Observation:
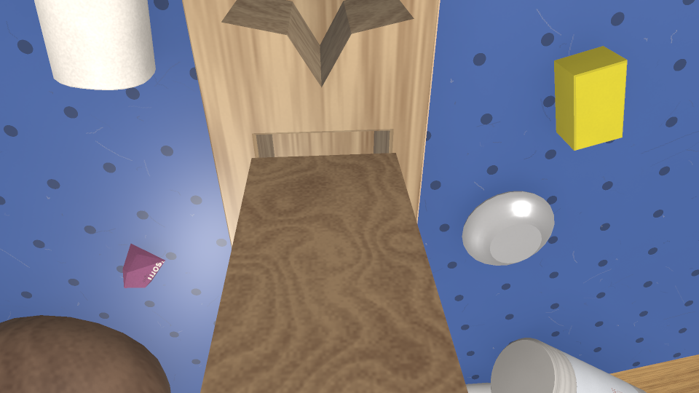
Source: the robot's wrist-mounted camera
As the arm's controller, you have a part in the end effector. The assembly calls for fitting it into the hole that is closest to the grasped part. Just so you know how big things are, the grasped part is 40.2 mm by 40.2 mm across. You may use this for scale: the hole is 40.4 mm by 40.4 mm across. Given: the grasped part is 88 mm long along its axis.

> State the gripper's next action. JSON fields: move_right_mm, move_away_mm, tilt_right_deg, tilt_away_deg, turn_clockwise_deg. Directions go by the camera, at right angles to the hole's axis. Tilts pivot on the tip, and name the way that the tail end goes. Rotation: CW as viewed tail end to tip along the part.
{"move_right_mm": 0.0, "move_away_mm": 0.0, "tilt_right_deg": 0, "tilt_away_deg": 0, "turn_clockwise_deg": 0}
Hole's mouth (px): (325, 189)
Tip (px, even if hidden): (326, 210)
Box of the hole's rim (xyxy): [255, 131, 390, 240]
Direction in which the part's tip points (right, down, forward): [-0.07, -0.57, 0.82]
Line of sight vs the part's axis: 36 deg
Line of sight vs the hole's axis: 34 deg
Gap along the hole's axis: 11.4 mm
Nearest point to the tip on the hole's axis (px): (326, 210)
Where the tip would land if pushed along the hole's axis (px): (325, 190)
